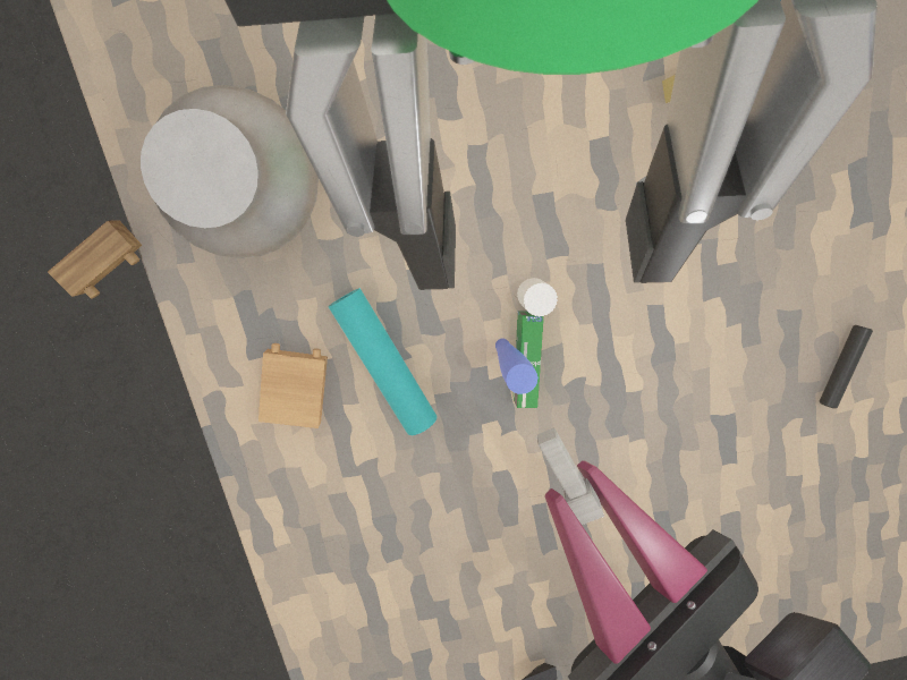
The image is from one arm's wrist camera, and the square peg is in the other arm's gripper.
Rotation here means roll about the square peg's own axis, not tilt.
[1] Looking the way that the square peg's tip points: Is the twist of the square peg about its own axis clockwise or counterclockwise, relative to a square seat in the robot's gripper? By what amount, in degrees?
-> 28 degrees counterclockwise
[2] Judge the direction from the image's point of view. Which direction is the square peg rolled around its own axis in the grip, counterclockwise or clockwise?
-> clockwise
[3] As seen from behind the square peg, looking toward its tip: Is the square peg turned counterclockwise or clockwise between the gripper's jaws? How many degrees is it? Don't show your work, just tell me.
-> 28 degrees counterclockwise
